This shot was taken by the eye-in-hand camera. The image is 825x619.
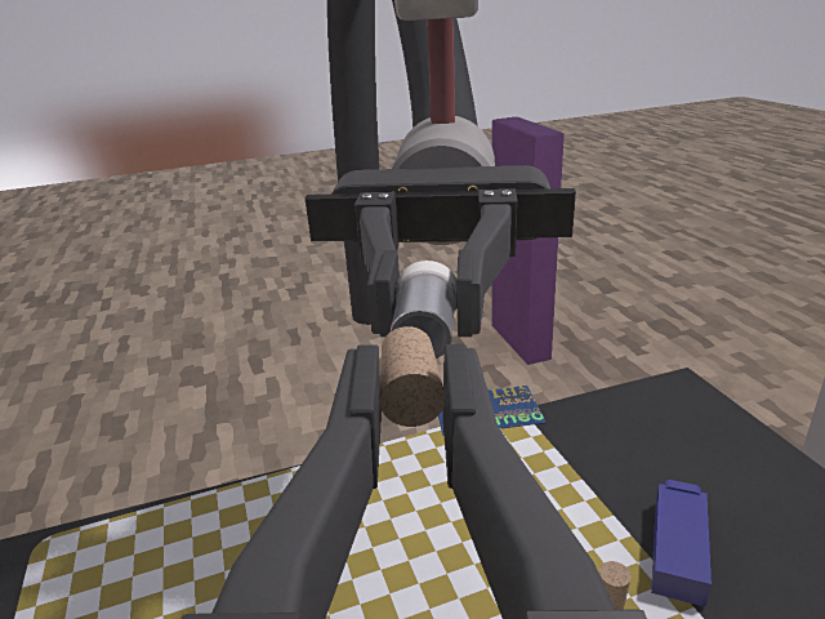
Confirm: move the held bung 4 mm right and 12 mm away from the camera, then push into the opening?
Not yet. Tilt the held bung's tail end 9° left and 2° away from the camera, pivoting on its tip. Then make that move, and guide it straight in.

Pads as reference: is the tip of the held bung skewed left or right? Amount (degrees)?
4° left
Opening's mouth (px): (420, 337)
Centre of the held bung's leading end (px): (406, 348)
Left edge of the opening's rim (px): (396, 333)
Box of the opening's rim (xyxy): [396, 315, 445, 357]
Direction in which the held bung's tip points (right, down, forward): [-0.07, -0.48, 0.87]
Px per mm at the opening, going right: 3.0
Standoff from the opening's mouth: 26 mm
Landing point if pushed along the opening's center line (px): (414, 305)
